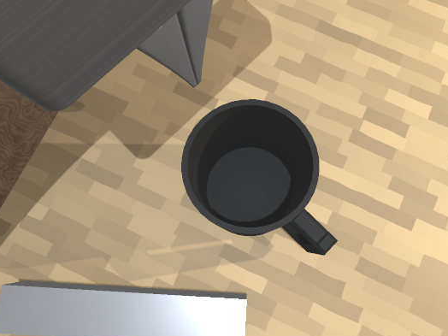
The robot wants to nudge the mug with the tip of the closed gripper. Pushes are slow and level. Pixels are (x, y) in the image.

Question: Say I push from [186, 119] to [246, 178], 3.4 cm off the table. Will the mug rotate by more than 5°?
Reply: No
